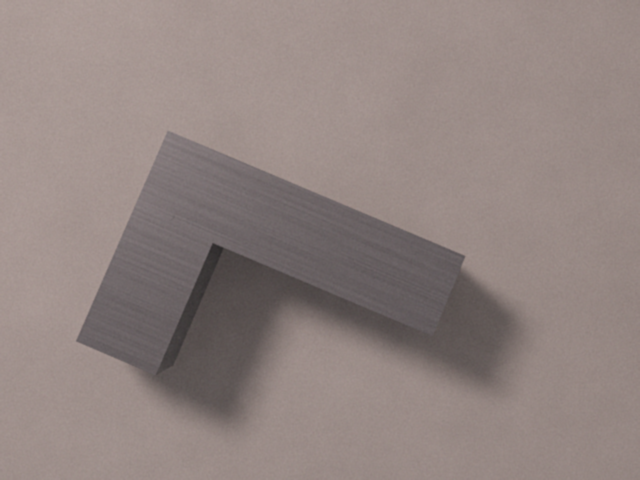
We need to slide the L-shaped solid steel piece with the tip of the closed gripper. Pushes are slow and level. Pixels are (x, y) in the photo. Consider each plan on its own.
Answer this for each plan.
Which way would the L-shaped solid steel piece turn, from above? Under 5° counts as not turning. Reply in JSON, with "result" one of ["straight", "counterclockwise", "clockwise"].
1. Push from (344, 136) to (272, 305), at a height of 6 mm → {"result": "clockwise"}
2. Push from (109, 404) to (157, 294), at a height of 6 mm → {"result": "clockwise"}
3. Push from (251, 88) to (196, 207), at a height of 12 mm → {"result": "counterclockwise"}
